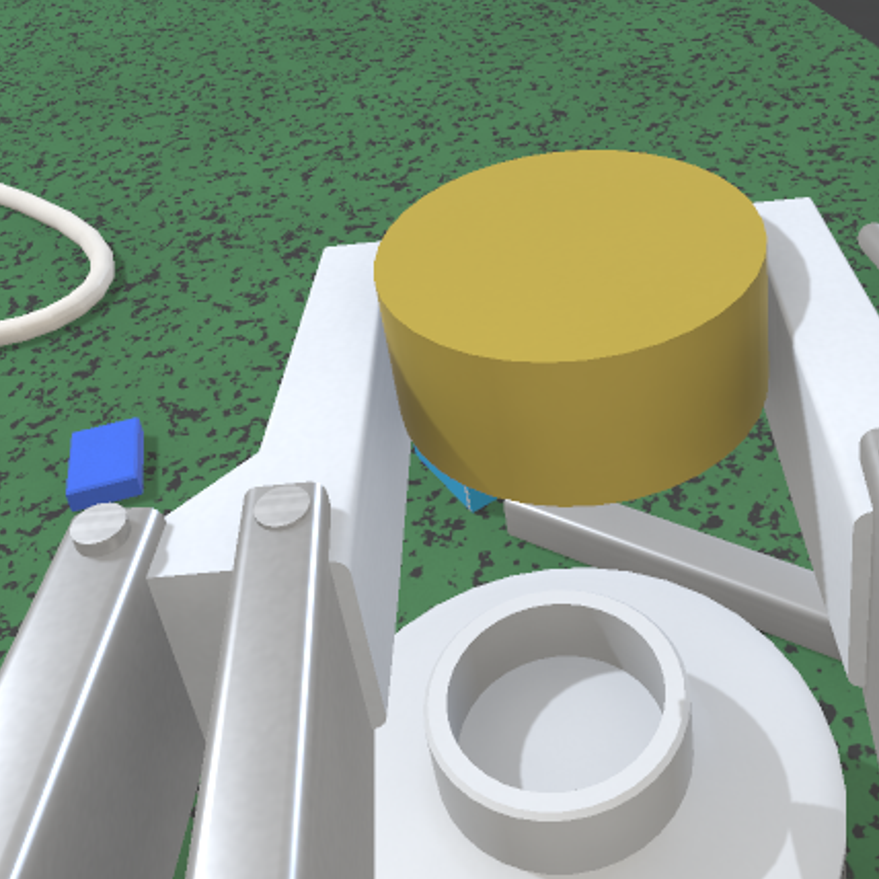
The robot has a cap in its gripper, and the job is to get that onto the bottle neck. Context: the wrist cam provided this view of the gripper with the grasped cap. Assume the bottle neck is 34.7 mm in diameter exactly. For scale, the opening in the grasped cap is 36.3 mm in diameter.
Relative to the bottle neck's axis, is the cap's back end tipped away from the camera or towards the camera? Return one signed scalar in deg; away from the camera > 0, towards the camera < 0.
1
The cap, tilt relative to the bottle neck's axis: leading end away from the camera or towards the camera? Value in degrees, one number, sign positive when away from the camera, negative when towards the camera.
-1
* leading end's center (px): (581, 377)
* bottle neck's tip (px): (555, 691)
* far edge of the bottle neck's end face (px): (545, 591)
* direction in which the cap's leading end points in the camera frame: [0.11, 0.87, 0.48]
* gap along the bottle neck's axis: 50.2 mm
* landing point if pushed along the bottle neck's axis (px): (613, 682)
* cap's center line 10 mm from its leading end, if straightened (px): (573, 302)
